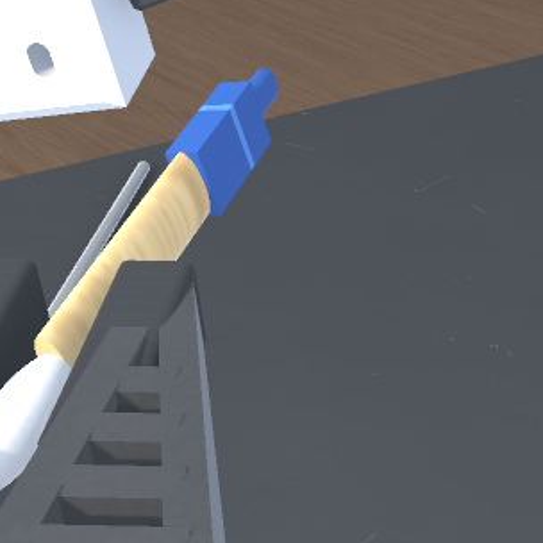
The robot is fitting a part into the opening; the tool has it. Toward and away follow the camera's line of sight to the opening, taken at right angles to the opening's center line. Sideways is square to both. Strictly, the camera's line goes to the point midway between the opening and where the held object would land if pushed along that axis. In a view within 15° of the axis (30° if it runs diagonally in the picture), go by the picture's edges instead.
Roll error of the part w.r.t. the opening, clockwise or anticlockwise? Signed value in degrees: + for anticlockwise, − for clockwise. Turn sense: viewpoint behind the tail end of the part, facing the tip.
3
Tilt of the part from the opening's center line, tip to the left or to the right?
right
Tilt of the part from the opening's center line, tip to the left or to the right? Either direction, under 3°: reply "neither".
right
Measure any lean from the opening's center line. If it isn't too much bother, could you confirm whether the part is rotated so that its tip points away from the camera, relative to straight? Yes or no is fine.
No
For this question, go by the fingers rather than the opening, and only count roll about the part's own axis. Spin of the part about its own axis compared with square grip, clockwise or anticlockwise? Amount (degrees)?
11° anticlockwise
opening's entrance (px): (40, 60)
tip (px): (268, 81)
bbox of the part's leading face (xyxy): [257, 67, 279, 96]
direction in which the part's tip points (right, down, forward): [0.24, -0.64, 0.73]
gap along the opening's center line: 3 mm
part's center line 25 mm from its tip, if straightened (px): (224, 198)
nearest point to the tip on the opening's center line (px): (31, 73)
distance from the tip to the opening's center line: 26 mm
